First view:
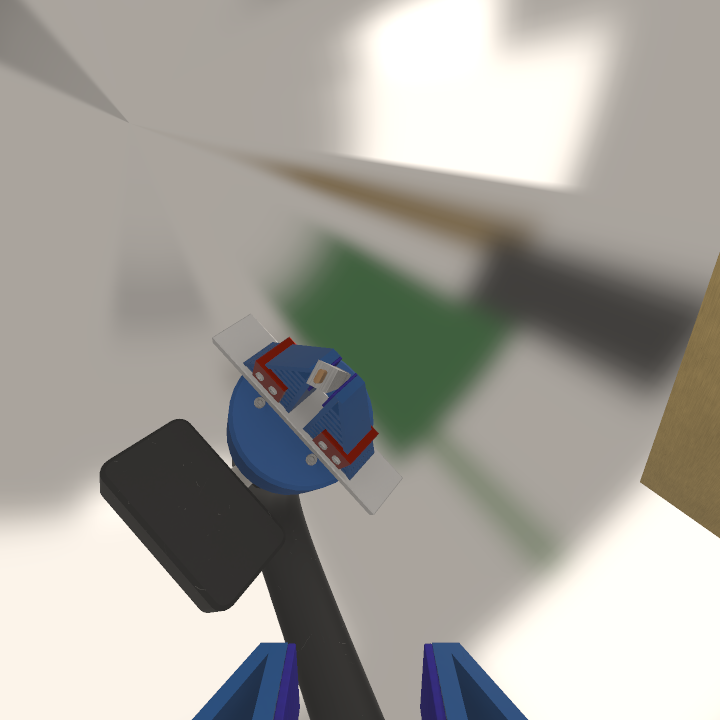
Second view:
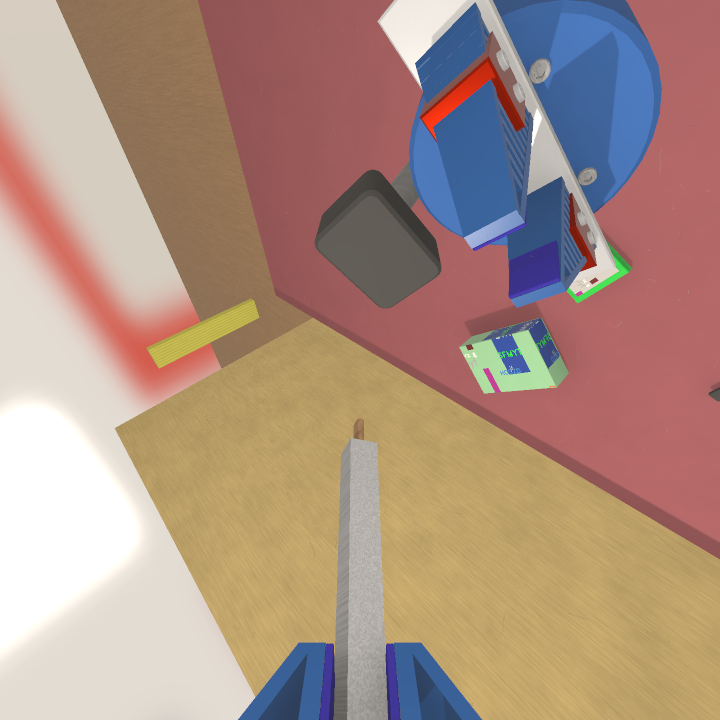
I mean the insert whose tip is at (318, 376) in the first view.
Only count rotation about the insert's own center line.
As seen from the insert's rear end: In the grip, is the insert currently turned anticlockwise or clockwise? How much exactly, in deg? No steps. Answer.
19 degrees clockwise

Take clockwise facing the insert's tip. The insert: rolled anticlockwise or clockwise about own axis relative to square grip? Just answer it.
anticlockwise

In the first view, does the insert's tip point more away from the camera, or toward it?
toward
